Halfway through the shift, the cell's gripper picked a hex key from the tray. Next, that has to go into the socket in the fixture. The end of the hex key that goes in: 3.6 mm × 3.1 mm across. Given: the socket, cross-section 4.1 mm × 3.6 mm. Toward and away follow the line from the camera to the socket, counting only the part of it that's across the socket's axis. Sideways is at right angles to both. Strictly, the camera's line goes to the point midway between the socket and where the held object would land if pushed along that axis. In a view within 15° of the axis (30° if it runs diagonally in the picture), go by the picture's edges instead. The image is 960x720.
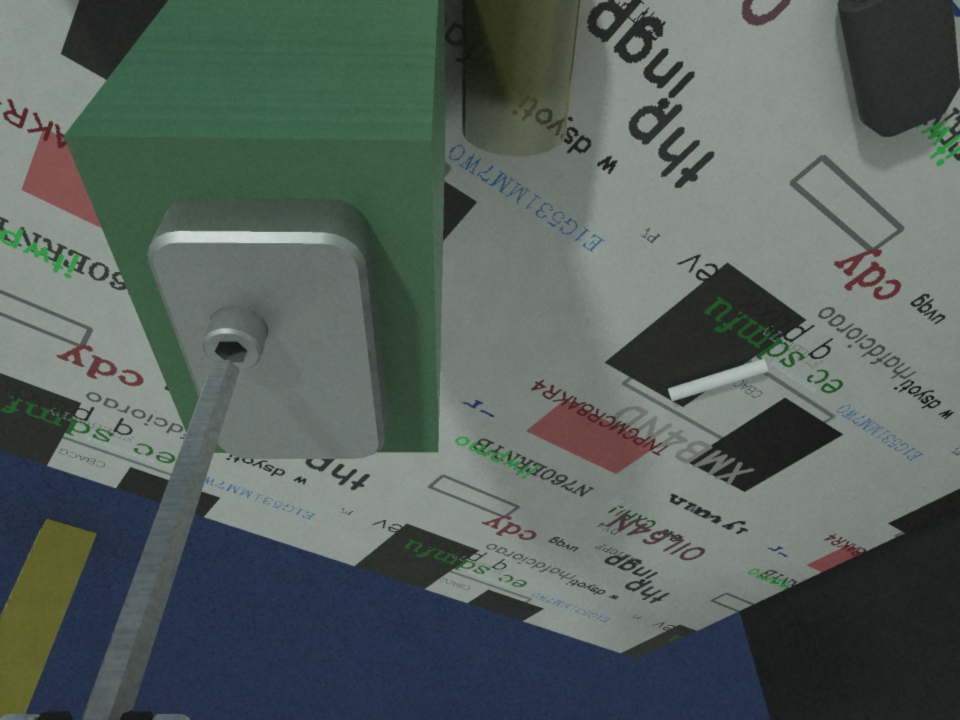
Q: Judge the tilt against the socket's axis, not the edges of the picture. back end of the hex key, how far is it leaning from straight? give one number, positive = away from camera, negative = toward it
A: -5°
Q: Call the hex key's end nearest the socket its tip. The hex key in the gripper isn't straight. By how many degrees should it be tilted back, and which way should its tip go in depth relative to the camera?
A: 5°, tip toward the camera
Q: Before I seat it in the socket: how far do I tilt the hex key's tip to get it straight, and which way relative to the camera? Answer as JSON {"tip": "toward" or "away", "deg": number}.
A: {"tip": "toward", "deg": 5}
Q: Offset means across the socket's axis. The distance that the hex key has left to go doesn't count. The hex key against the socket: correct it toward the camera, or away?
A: toward the camera
